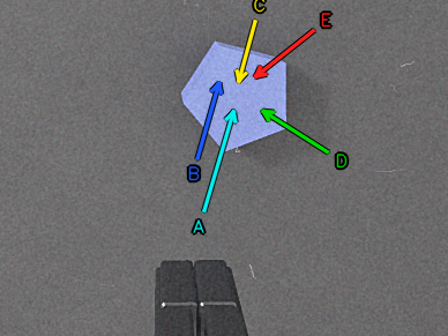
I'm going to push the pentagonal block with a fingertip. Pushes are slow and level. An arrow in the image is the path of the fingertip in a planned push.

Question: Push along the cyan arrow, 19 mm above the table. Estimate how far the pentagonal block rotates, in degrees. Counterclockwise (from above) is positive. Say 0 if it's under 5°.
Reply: 0
